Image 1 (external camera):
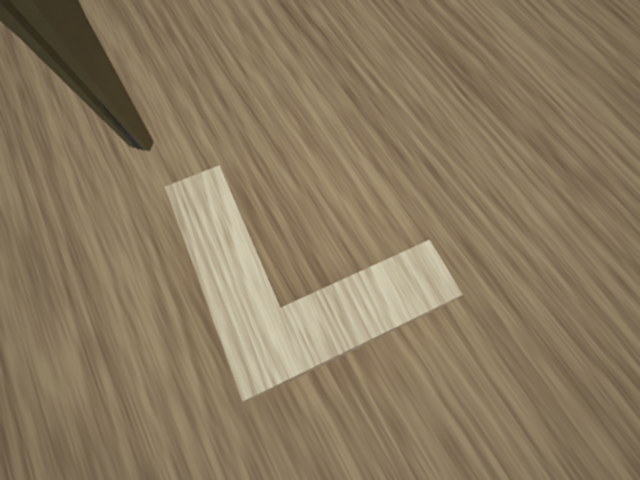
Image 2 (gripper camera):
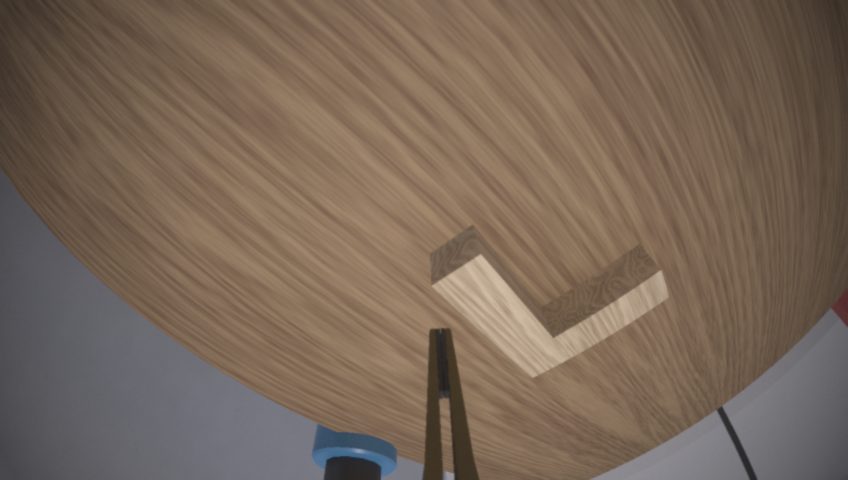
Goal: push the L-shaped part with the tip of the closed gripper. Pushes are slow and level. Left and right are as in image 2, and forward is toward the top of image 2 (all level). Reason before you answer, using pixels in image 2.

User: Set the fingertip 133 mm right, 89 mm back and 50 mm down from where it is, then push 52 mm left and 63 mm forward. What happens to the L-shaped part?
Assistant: Center of mass: [550, 308]
Path: [610, 351] to [572, 290]
Looking along the push, its line passes 16 mm right of the center of mass.
Pushing on the right turns it counterclockwise.
Answer: It slides, and turns counterclockwise by about 15° (seen from above).
